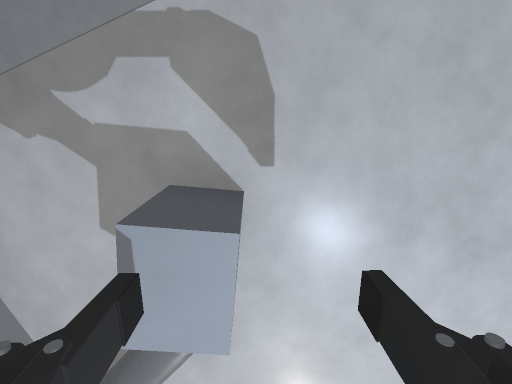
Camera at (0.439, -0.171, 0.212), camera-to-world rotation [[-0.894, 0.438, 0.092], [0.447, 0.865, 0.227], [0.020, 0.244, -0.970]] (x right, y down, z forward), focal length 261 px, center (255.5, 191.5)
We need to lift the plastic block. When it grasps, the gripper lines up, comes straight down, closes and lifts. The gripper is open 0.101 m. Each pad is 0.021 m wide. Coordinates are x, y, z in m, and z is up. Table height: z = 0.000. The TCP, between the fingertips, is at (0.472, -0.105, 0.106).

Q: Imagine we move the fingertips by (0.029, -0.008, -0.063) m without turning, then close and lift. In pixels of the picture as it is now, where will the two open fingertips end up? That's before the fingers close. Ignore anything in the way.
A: (136, 245) and (281, 244)

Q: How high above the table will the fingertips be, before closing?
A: 0.043 m

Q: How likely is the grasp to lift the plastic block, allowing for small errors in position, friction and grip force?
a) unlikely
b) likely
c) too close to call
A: b

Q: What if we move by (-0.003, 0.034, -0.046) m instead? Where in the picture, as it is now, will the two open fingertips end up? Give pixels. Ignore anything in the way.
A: (201, 288) and (353, 286)

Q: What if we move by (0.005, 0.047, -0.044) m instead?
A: (200, 309) and (351, 307)

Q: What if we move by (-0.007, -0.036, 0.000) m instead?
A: (110, 220) and (346, 218)

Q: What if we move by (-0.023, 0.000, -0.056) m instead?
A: (205, 226) and (358, 225)

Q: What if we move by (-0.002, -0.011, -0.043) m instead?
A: (162, 233) and (327, 232)

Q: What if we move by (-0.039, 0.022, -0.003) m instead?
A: (239, 290) and (448, 288)

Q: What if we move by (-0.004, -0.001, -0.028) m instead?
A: (167, 258) and (345, 256)
